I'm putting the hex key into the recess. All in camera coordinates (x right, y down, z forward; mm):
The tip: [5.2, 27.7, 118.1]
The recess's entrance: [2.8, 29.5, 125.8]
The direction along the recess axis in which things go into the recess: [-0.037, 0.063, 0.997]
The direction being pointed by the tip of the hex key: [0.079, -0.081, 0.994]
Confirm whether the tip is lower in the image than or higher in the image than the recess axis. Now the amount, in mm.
higher, 1.3 mm
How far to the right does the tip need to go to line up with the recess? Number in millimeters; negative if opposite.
-2.2
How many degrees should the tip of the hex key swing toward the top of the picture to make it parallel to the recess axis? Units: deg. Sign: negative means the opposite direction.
-8
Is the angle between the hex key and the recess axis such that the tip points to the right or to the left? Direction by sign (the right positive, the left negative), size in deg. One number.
7
